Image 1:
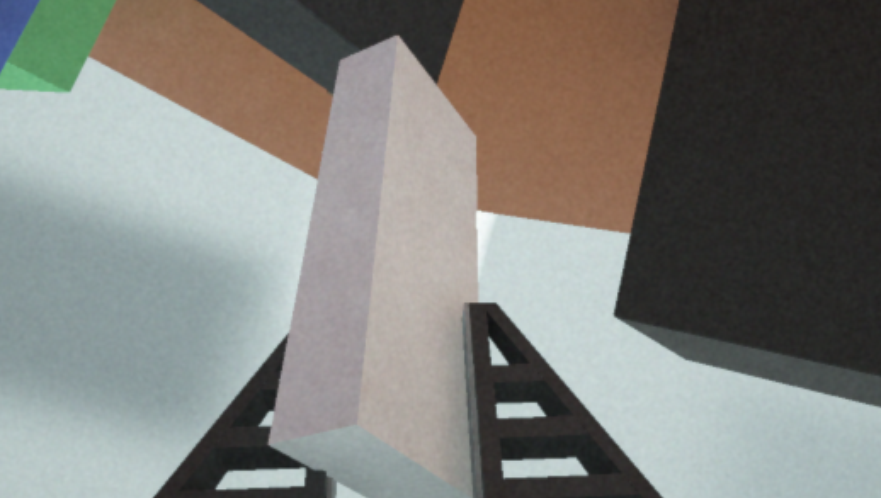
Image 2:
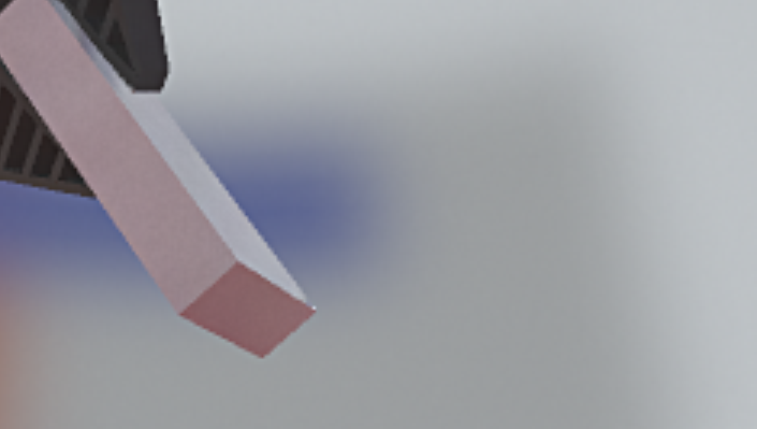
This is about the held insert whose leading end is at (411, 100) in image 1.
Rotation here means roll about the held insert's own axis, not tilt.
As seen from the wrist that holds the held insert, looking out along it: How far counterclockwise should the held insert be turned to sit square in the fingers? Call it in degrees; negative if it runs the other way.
-32
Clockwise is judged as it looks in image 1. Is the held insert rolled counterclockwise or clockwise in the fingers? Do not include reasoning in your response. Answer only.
counterclockwise
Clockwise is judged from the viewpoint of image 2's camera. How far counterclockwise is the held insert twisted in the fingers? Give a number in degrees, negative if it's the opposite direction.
-32
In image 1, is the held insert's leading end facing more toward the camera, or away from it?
away
